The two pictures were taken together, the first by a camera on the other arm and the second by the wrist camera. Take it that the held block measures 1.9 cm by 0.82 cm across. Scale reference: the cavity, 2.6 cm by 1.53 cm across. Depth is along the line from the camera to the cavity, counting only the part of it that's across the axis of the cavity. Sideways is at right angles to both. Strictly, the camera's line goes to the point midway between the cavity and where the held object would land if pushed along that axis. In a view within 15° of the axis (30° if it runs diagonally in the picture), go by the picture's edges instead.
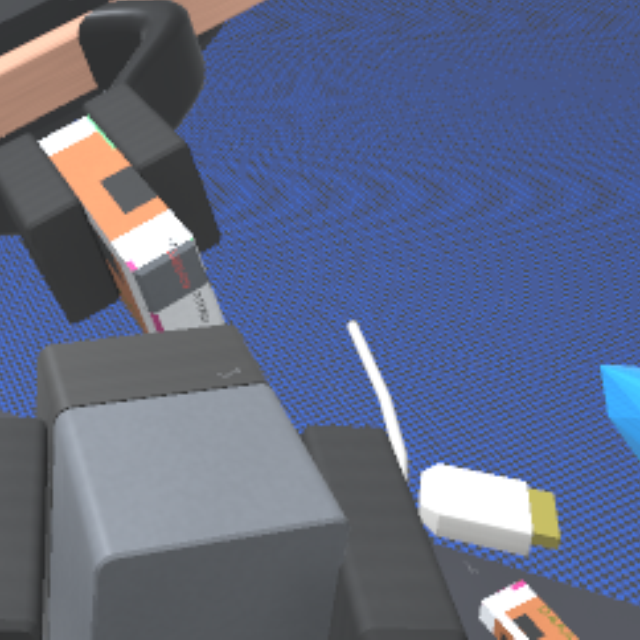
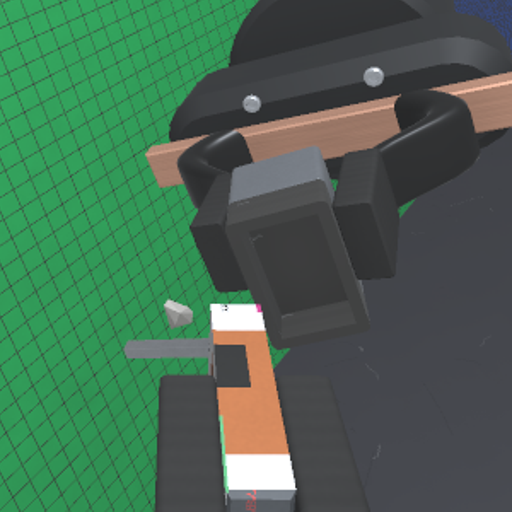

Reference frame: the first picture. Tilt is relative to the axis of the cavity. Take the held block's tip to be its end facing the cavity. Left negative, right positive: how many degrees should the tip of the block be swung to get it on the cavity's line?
-7.7°
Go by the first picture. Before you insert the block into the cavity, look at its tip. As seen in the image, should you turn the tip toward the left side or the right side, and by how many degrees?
The left side, 7.7 degrees
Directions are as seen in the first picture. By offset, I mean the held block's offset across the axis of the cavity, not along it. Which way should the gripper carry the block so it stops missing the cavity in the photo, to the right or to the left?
It should carry it to the left.
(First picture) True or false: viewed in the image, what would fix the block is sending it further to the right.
False
